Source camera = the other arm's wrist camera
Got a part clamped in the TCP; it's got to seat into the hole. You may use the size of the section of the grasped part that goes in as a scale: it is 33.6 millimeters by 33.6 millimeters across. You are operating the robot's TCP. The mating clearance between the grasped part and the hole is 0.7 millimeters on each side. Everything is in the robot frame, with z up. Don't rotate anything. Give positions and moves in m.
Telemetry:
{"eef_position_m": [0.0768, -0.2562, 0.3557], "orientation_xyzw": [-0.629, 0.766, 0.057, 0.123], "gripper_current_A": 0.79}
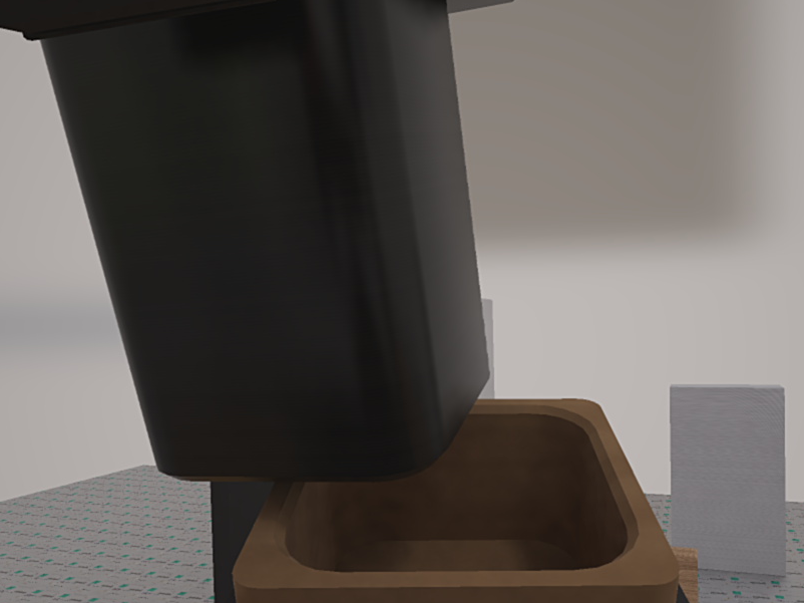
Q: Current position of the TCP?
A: [0.0768, -0.2562, 0.3557]
